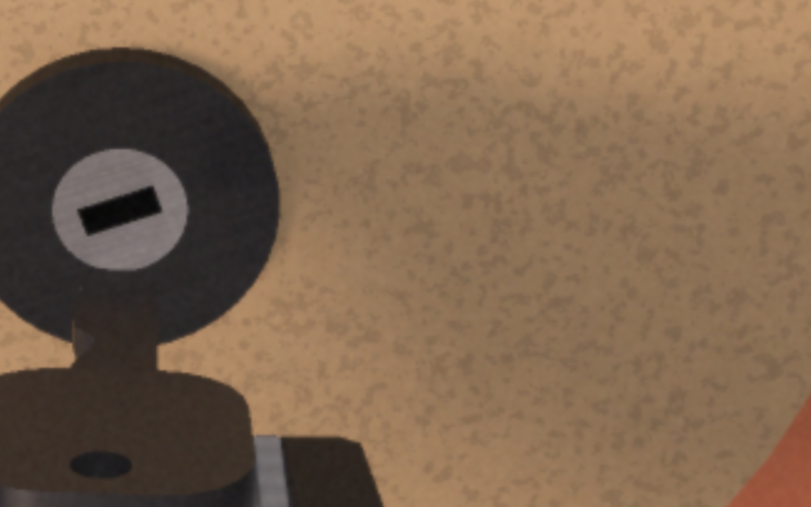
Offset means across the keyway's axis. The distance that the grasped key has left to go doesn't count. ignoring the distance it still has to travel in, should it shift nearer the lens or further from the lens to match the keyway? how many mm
further from the lens, 2.5 mm

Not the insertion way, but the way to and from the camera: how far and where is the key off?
2.5 mm too close to the camera

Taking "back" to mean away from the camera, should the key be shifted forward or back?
back

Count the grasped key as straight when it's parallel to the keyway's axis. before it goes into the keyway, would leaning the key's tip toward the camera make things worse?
no

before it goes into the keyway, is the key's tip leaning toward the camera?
no

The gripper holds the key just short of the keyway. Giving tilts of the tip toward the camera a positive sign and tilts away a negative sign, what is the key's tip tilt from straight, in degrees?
-8.3°

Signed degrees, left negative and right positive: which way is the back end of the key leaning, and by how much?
-2.3°

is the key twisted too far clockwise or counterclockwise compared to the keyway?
clockwise

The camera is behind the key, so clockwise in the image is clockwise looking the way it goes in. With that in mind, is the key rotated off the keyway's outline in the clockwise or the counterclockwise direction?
It's rotated off in the clockwise direction.

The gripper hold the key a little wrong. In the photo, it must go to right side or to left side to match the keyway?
Right side
